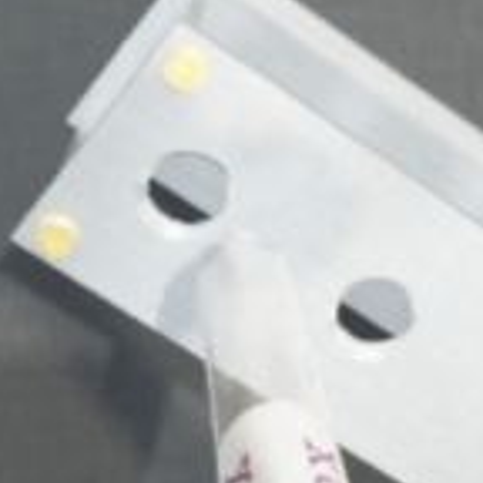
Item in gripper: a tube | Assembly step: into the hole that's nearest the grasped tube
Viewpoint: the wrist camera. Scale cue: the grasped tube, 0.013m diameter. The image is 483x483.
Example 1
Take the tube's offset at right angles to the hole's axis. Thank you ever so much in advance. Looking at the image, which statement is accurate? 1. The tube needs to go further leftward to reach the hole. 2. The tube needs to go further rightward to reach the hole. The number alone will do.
1
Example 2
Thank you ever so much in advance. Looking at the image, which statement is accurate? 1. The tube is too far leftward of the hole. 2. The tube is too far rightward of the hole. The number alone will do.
2
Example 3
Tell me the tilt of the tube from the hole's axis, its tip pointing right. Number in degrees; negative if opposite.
-8
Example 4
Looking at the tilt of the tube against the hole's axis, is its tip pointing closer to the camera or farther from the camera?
Farther
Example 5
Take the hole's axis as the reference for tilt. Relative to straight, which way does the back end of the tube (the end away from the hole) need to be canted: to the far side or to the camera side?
Far side
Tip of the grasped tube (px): [235, 239]
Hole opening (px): [186, 196]
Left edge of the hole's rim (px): [144, 190]
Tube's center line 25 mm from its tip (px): [253, 334]
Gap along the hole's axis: 12.3 mm
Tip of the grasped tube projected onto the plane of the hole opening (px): [240, 197]
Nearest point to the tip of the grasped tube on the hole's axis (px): [177, 238]
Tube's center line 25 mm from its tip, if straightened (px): [223, 346]
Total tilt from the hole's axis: 10°
